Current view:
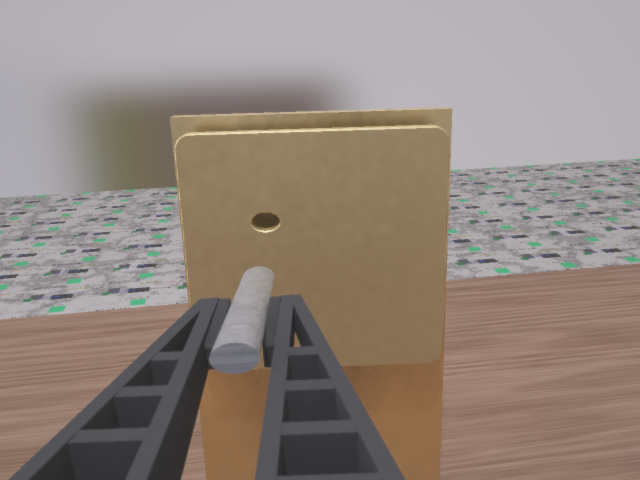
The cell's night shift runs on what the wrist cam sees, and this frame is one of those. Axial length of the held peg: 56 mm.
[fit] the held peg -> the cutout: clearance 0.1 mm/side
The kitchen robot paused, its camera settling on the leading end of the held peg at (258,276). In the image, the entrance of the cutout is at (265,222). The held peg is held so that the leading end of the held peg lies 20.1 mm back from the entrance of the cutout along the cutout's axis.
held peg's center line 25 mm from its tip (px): (250,303)
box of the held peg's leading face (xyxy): [243, 266, 274, 286]
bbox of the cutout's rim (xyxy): [251, 213, 279, 231]
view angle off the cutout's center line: 16°
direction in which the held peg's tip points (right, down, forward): [-0.04, -0.15, 0.99]
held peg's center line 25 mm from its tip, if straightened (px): (248,322)
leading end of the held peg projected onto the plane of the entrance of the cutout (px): (264,249)
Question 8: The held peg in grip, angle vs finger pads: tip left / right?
left
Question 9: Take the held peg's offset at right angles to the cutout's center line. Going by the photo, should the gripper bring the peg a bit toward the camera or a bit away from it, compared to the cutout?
A bit toward the camera, 7.3 mm.
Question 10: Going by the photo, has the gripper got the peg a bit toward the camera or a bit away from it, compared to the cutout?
A bit away from the camera, 7.3 mm.
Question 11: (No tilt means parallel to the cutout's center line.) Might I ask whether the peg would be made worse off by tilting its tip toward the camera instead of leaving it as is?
No
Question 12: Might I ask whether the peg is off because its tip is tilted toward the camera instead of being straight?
No
